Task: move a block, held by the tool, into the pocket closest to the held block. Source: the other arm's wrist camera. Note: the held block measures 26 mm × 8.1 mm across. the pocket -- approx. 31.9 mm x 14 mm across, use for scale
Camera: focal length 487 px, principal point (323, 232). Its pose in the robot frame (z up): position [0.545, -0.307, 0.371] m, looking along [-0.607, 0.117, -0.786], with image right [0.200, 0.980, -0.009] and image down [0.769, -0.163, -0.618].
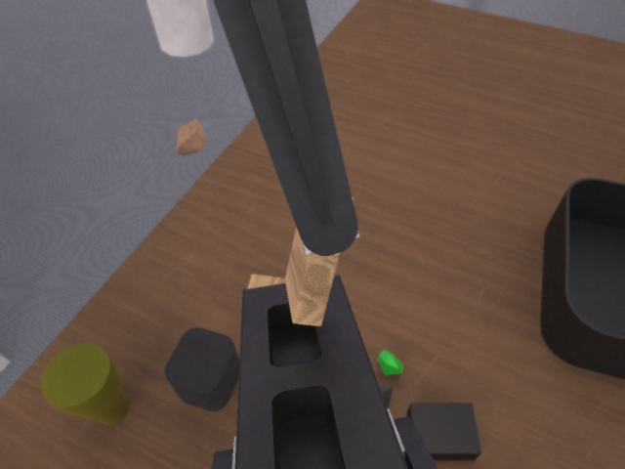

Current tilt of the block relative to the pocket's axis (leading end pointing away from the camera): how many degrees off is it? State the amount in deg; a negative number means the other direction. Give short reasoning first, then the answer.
Leading end at (301, 301)
10 mm back along its center line: (309, 270)
If it were straight, that would be at (297, 270)
The difference has a component of 0.2 px away from the camera
At about 1.62 px/mm, that's 0.2 / 1.62 = 0.1 mm
Its back end leans asin(0.1 / 10) = 1° that way, so its leading end points towards the camera
=> -1
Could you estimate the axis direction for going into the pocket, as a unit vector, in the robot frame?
[0.49, 0.00, -0.87]
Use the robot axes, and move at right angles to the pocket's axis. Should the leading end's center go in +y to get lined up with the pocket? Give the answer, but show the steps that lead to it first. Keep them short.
Move right ≈ -4.0 mm, along [0.04, 1.00, 0.02]
Move away from the camera ≈ -2.4 mm, along [-0.87, 0.04, -0.49]
y: -4.0 × 1.0 + -2.4 × 0.04 = -4.1 mm
=> no
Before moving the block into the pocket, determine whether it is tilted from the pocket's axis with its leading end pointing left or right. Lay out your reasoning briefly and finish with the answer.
Leading end at (301, 301)
10 mm back along its center line: (309, 270)
If it were straight, that would be at (297, 270)
The difference has a component of 11.5 px right
At about 3.53 px/mm, that's 11.5 / 3.53 = 3.3 mm
Its back end leans asin(3.3 / 10) = 19° that way, so its leading end points left
=> left
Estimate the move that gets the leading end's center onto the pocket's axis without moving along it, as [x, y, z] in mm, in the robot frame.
[1.9, -4.1, 1.1]
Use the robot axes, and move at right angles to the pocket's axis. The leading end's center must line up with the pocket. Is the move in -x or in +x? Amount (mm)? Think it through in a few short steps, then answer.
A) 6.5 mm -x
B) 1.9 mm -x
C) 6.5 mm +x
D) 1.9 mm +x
Move right ≈ -4.0 mm, along [0.04, 1.00, 0.02]
Move away from the camera ≈ -2.4 mm, along [-0.87, 0.04, -0.49]
x: -4.0 × 0.04 + -2.4 × -0.87 = 1.9 mm
=> D
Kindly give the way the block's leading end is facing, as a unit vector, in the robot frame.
[0.46, -0.33, -0.83]
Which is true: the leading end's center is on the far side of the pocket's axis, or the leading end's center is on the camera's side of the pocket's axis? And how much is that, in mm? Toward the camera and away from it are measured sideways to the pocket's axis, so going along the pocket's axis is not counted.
far side, 2.4 mm
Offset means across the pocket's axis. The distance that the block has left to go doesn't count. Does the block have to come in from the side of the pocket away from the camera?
Yes
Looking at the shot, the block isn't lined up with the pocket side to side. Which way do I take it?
Left
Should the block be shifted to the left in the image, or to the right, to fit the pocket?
It should be shifted to the left.
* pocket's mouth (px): (292, 330)
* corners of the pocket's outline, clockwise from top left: (267, 306), (310, 299), (322, 360), (270, 369)
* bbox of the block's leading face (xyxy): [284, 279, 321, 327]
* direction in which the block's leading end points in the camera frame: [-0.22, 0.92, 0.33]
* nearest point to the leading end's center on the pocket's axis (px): (288, 307)
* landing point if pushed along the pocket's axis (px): (305, 324)
